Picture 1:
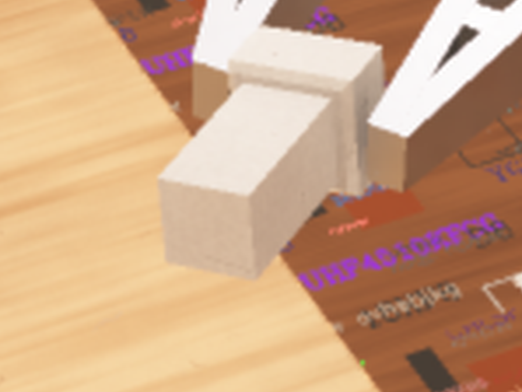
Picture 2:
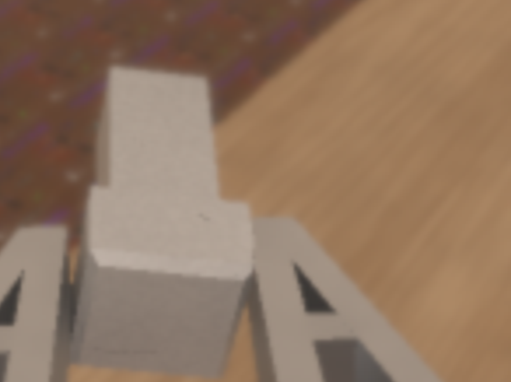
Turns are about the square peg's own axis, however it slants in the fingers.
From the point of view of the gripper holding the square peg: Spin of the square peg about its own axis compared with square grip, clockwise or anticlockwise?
Clockwise
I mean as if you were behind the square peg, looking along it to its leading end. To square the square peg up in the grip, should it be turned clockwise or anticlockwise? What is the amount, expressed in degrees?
Anticlockwise, 11 deg
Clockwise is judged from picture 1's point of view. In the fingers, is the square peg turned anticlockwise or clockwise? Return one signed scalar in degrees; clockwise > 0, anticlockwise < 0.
-11
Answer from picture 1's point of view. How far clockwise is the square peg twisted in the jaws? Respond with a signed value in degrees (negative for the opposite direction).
-11
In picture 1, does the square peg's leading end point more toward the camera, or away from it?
Toward
